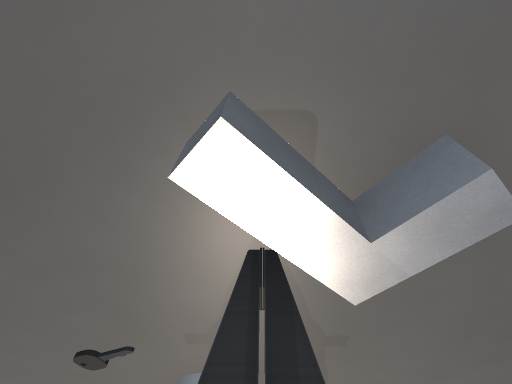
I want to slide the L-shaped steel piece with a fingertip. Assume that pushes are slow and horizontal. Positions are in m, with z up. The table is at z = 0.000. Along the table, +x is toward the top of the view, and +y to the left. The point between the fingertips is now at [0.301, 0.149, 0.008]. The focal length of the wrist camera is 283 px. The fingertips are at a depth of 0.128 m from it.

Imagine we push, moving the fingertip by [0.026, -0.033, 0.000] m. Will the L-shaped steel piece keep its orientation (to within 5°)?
No.

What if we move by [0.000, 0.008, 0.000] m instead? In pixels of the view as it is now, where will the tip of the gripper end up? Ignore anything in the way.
[244, 258]
